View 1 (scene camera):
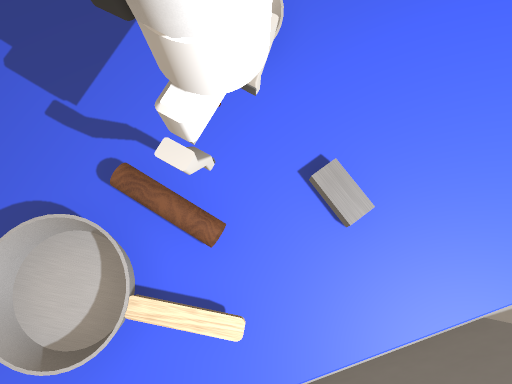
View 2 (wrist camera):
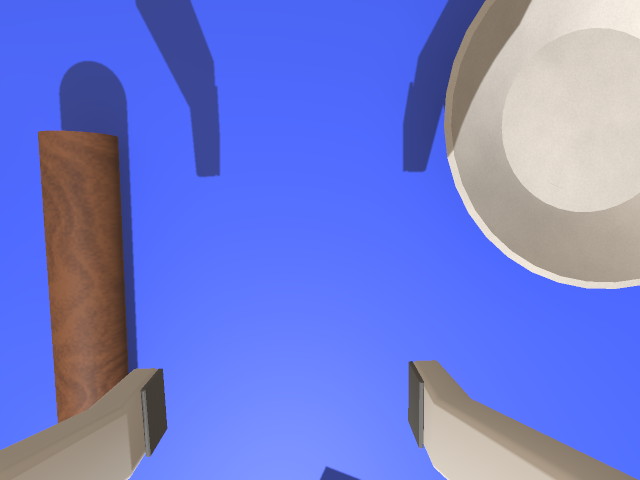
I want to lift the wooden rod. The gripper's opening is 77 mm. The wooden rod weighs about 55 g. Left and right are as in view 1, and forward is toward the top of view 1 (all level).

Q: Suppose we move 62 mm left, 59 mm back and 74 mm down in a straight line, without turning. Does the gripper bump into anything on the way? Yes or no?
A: Yes
